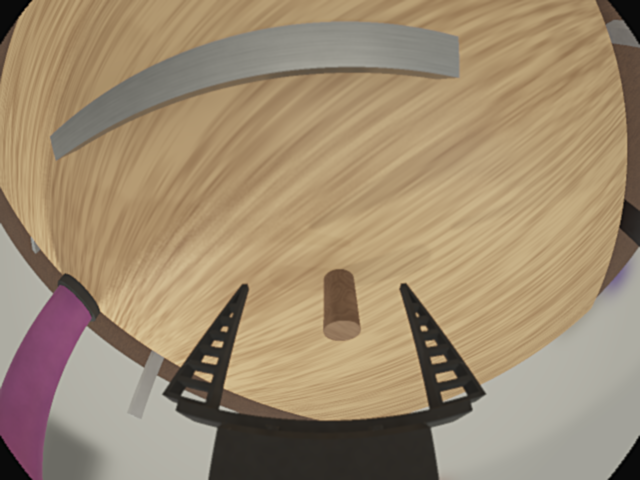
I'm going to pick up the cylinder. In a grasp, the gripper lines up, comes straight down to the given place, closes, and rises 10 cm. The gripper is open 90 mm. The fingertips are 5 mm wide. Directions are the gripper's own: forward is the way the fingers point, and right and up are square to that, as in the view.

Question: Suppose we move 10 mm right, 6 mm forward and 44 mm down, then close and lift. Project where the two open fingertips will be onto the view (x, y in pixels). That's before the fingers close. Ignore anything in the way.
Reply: (276, 322) and (397, 320)

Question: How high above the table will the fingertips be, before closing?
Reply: 32 mm

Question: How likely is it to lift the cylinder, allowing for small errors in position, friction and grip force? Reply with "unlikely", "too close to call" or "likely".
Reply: unlikely
